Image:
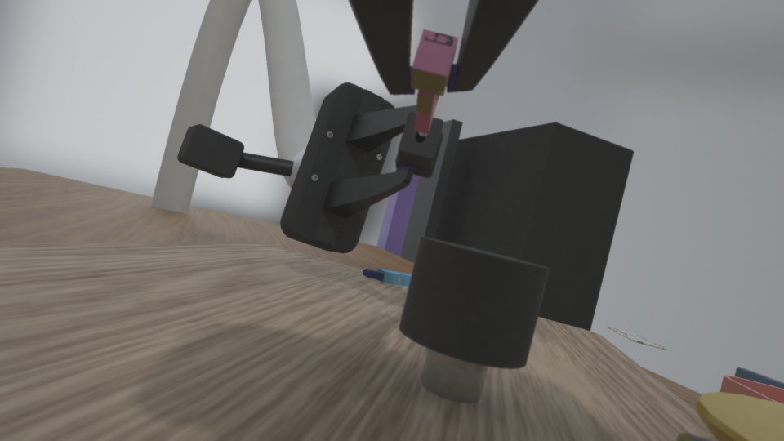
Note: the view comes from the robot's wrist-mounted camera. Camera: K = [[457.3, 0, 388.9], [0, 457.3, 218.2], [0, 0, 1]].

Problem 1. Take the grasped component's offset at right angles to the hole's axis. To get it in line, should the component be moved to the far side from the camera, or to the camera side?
To the far side from the camera, 3.6 mm.

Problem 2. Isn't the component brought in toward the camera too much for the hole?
Yes

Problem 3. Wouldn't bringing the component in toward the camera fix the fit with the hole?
No

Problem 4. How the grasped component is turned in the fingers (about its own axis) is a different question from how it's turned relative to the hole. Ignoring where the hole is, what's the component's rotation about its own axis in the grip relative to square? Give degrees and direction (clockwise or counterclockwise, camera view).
19° clockwise

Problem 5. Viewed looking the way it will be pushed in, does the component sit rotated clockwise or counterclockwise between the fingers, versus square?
clockwise

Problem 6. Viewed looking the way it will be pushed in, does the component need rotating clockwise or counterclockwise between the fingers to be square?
counterclockwise

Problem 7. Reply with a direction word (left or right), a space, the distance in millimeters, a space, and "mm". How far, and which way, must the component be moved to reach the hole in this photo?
left 1.4 mm

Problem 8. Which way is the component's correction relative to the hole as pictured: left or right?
Left

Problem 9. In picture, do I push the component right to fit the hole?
No
